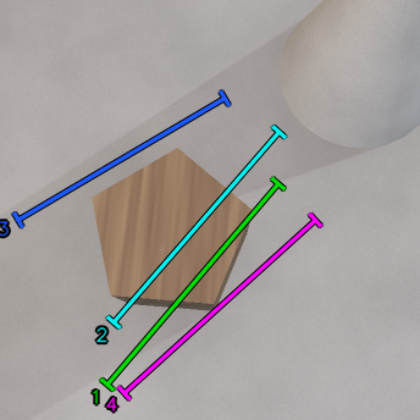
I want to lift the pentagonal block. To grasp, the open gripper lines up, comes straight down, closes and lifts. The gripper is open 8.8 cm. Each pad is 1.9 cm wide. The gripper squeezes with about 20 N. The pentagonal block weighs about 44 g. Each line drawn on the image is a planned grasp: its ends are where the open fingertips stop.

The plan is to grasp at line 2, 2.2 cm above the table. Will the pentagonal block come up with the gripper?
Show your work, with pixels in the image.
Open fingertips: (113, 322) and (279, 131)
Way in: clear.
The fingers overlap it by 2.0 cm from their tips.
Width at the pads: 4.8 cm
Once gripped, the pads press on it head-on.
Weight: about 44 g
Center of mass: (174, 240), 0.4 cm horizontally from the middle of where it's gripped
The pads can hold that.
Answer: Yes.
